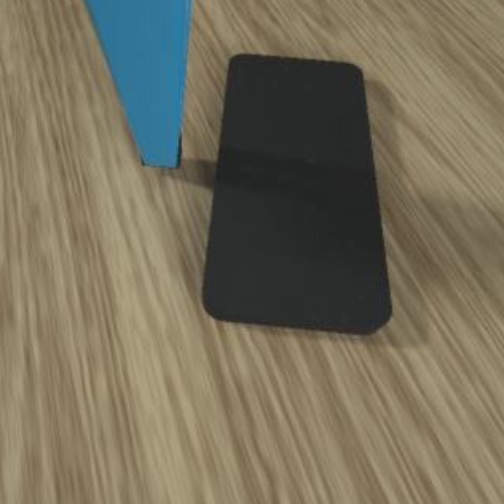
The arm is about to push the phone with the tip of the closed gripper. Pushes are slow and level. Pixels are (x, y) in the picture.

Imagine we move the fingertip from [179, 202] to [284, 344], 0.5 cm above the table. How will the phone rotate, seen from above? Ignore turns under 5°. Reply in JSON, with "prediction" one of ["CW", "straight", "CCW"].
{"prediction": "CCW"}
